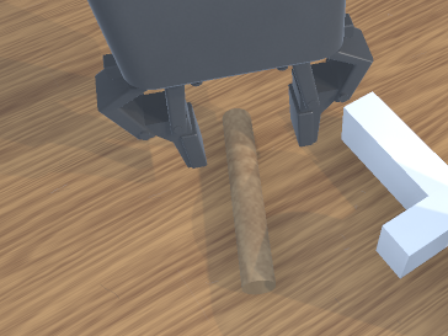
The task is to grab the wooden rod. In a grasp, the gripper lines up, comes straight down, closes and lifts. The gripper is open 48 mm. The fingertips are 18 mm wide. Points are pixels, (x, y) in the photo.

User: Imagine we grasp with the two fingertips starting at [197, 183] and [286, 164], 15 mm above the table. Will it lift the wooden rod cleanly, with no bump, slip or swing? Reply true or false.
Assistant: false
